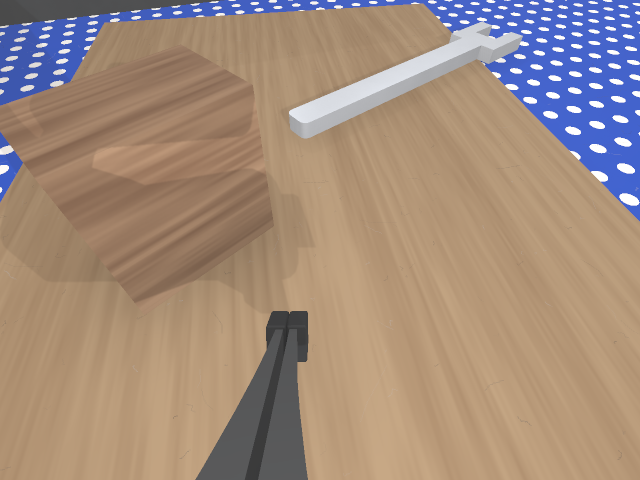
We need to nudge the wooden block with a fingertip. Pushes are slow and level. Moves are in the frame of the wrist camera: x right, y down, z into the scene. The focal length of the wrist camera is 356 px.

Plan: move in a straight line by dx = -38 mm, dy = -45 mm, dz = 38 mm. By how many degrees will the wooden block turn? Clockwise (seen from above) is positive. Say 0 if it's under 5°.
-26

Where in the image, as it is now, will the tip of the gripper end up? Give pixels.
(214, 207)

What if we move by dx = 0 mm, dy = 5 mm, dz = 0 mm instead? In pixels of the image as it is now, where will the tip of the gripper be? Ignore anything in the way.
(289, 340)
